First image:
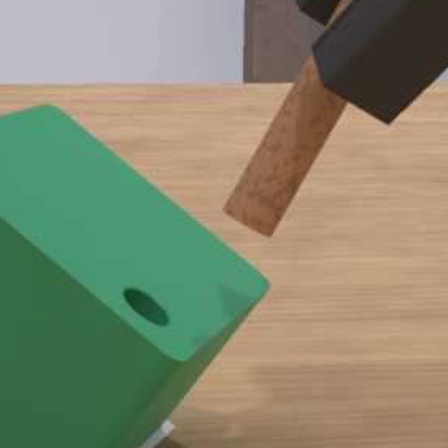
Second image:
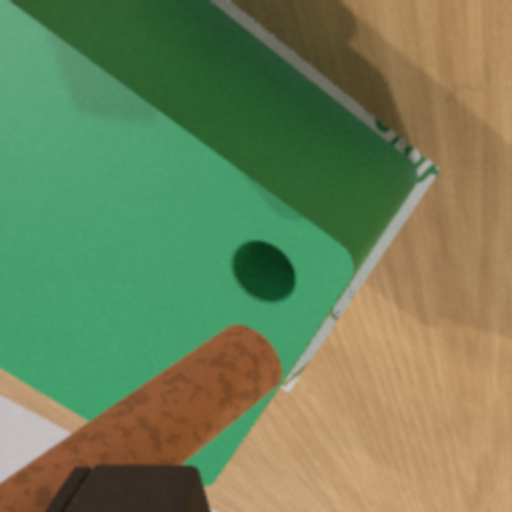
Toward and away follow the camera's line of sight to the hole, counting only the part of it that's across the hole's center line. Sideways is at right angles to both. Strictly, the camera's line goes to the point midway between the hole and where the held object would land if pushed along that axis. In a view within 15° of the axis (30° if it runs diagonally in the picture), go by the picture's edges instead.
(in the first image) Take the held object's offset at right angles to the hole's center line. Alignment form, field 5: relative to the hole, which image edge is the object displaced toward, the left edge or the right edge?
Right edge

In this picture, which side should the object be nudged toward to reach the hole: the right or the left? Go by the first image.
It should be nudged toward the left.

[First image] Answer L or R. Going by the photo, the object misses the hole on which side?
R

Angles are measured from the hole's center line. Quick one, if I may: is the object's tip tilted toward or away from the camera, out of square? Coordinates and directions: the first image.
Toward

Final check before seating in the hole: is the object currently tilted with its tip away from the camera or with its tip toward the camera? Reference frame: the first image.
It is tilted with its tip 12.7° toward the camera.

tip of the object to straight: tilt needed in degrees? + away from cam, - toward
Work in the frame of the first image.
+12.7°

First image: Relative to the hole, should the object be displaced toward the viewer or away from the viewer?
Away from the viewer

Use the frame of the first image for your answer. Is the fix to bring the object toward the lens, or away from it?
Away from the lens, 6.7 mm.

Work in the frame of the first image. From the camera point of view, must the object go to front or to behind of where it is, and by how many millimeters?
To behind, 6.7 mm

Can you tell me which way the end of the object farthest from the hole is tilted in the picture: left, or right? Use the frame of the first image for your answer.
Left

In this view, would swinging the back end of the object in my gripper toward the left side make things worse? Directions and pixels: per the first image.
Yes

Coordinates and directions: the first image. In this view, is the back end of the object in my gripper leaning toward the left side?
Yes
